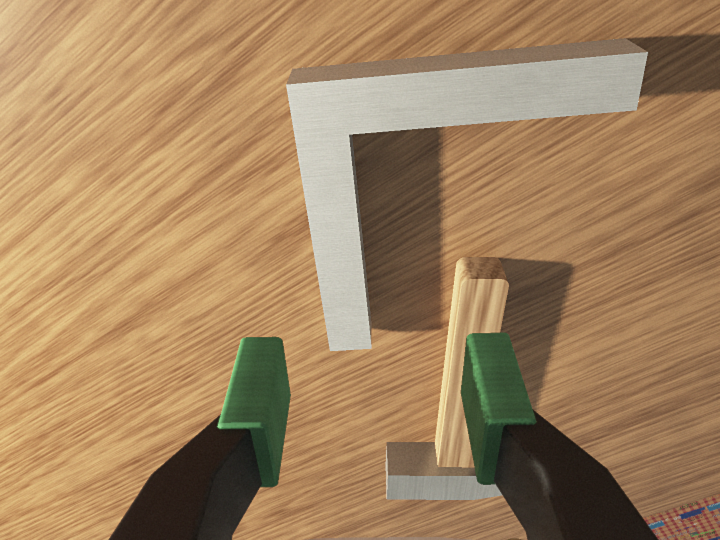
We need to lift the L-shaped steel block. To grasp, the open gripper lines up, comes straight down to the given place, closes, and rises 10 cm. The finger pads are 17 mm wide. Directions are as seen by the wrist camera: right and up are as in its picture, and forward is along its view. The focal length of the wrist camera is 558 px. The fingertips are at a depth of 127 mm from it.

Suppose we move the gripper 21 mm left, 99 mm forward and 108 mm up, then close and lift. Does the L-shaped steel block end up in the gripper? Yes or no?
No

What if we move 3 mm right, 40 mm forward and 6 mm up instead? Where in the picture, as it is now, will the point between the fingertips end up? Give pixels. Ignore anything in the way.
[382, 323]

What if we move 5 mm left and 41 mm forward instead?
[353, 342]

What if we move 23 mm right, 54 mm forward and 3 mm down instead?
[441, 345]

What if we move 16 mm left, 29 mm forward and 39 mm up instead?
[315, 209]
